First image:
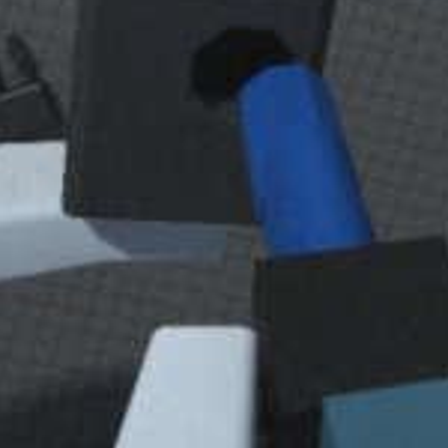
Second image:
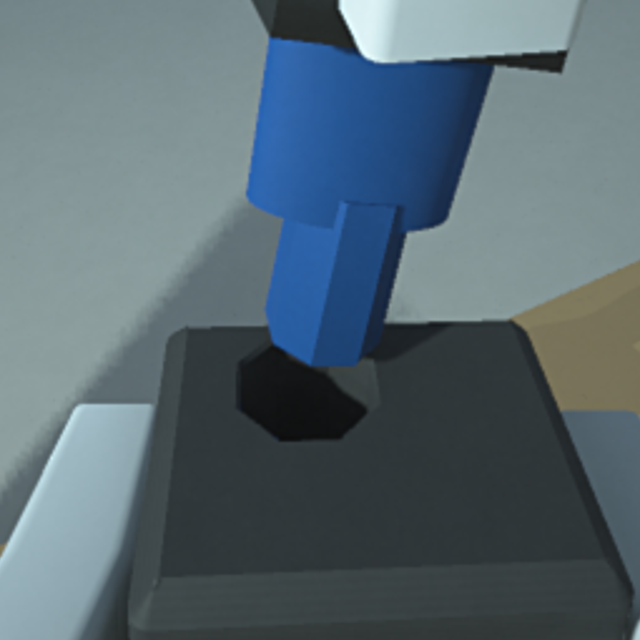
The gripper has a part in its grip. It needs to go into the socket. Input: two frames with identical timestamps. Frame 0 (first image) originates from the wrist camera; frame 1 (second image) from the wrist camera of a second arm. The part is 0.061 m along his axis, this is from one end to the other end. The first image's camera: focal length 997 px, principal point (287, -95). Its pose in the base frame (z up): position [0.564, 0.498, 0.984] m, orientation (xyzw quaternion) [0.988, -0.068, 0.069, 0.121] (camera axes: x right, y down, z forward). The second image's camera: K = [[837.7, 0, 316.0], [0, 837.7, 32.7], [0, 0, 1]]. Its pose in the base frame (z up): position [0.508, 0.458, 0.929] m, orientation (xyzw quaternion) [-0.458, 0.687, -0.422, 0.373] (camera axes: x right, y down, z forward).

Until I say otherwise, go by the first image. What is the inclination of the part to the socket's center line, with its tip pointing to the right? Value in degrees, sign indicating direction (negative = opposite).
-2
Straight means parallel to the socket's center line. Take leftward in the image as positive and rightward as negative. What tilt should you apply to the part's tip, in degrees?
-2°
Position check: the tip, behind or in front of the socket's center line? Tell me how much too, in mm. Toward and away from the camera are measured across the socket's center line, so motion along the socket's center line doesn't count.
Behind, 2.9 mm
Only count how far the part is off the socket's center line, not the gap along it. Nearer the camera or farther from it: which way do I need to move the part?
Nearer the camera.
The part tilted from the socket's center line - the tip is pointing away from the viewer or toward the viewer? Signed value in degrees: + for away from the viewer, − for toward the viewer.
-11
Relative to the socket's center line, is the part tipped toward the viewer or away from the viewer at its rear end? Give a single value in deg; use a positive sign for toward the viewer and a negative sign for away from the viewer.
-11
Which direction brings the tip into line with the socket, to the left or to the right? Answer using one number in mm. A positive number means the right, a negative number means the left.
-4.2
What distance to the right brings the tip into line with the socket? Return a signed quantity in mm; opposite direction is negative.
-4.2
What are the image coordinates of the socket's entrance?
(244, 76)
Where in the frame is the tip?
(283, 98)
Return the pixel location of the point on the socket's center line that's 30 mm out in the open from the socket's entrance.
(268, 238)
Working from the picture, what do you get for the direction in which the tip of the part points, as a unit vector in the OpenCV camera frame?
[-0.18, -0.53, 0.83]
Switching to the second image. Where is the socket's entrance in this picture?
(307, 382)
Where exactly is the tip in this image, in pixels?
(320, 330)
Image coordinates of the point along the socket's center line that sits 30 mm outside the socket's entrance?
(314, 106)
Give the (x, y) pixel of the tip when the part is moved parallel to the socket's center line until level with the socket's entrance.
(320, 345)
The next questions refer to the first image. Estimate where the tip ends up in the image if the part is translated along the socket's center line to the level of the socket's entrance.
(281, 89)
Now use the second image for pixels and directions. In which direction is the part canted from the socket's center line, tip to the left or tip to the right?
Left
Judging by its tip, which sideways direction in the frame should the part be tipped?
Right
